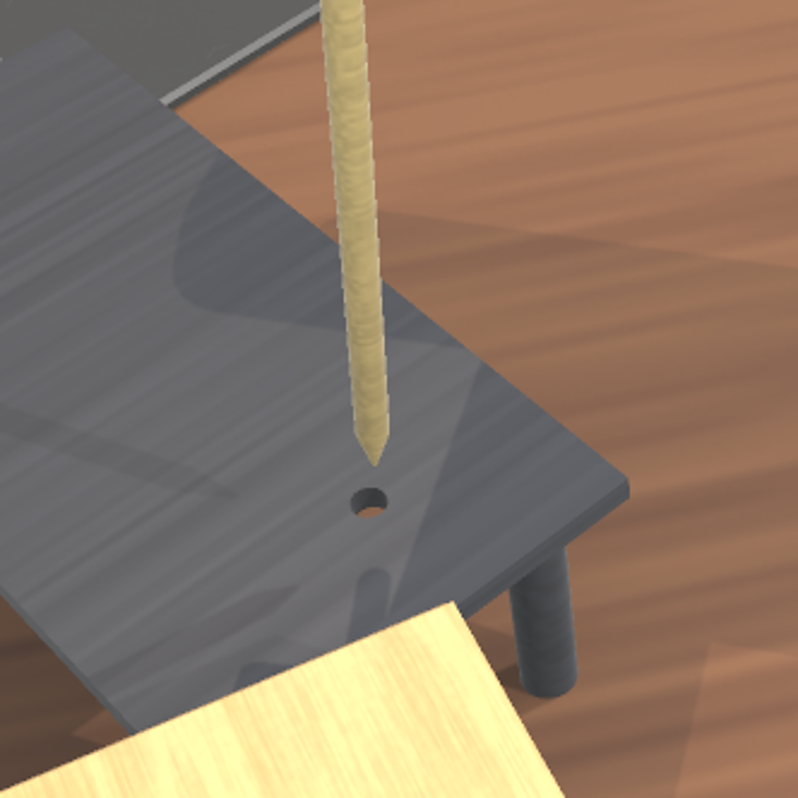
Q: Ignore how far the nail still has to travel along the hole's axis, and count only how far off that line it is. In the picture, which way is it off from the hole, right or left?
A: right
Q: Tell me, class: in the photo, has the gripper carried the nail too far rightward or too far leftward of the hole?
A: It has carried it too far rightward.
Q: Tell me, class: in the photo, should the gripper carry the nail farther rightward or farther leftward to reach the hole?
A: It should carry it farther leftward.
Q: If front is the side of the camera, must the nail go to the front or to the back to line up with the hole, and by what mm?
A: To the back, 4.5 mm.
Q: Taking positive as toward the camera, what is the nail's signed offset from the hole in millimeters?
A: +4.5 mm
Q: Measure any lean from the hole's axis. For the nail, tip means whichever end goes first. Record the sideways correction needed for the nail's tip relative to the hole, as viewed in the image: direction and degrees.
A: Right, 4.5°
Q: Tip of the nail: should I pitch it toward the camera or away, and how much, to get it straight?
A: Toward, 1.7°
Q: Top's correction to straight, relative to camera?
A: 1.7° away from the camera.
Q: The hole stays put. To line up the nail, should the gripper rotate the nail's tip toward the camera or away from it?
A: Rotate the tip 1.7° toward the camera.
